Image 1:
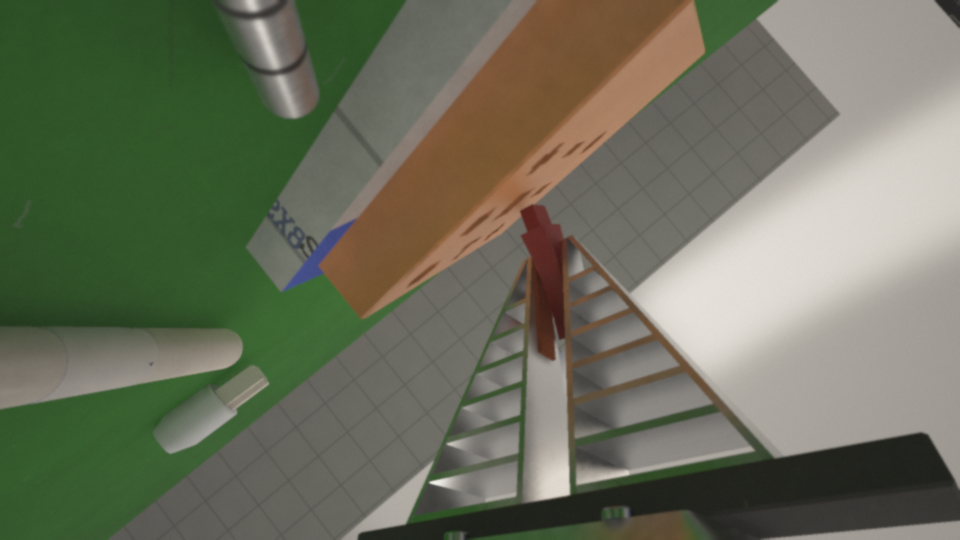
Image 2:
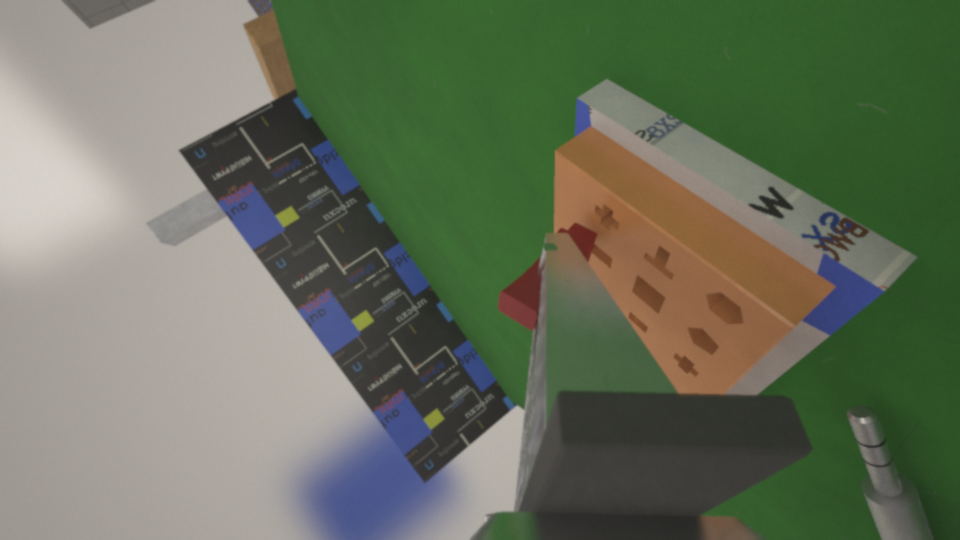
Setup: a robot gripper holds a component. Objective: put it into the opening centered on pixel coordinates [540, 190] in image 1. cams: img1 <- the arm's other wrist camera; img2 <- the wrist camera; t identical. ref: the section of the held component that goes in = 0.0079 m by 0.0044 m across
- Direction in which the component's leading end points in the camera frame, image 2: [0.59, -0.57, 0.57]
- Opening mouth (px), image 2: (600, 254)
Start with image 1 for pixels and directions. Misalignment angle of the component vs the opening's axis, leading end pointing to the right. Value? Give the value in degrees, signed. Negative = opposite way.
18
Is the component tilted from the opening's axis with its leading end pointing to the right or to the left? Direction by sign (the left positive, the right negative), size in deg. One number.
-18
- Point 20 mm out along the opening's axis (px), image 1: (587, 248)
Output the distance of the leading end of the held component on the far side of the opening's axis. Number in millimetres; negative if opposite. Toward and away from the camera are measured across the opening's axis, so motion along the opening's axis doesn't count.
8.1
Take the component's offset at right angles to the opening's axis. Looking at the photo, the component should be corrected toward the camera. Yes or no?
Yes
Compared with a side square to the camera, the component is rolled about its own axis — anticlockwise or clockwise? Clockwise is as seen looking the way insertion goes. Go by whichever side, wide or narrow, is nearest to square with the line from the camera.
Anticlockwise
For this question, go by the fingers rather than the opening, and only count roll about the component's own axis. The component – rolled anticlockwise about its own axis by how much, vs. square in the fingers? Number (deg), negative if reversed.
0
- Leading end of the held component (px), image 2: (584, 232)
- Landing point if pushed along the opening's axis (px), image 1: (528, 203)
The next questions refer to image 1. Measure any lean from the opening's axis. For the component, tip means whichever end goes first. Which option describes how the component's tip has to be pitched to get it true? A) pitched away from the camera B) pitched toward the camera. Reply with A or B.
B
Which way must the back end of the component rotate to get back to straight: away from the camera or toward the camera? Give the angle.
Away from the camera, 10°
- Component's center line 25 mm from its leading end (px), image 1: (563, 289)
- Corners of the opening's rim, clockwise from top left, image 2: (590, 241), (612, 258), (610, 268), (589, 251)
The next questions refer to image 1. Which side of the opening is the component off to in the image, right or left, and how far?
Left, 4.7 mm
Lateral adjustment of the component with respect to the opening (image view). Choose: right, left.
Right
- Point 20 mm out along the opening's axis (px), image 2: (552, 292)
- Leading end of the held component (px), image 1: (532, 207)
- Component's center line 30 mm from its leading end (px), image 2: (532, 293)
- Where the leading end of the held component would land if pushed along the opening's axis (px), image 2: (588, 229)
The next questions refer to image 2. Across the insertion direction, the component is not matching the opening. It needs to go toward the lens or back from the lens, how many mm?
Back from the lens, 4.3 mm.
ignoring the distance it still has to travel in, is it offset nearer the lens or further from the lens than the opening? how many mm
nearer the lens, 4.3 mm
